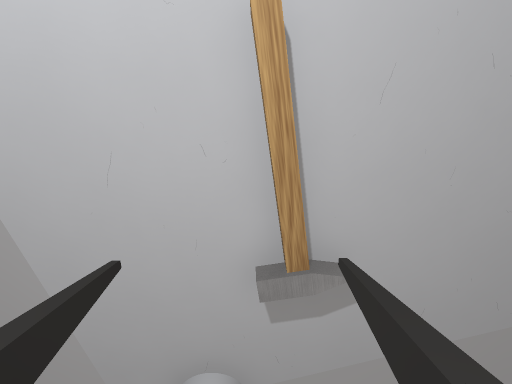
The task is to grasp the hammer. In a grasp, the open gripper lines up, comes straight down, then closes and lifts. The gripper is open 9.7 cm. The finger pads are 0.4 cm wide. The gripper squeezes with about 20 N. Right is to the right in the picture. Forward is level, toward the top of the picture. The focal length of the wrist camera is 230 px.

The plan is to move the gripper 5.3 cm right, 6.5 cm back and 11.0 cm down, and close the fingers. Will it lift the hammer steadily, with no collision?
Yes

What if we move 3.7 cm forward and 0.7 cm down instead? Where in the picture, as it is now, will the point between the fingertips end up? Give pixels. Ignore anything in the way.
(229, 179)

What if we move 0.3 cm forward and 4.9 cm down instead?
(237, 215)

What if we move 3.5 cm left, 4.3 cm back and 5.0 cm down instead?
(188, 277)

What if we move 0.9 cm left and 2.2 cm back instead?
(213, 303)

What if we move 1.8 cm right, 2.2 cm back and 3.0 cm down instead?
(266, 266)

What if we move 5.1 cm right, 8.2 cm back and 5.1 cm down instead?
(307, 318)

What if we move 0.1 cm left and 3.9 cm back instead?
(230, 333)
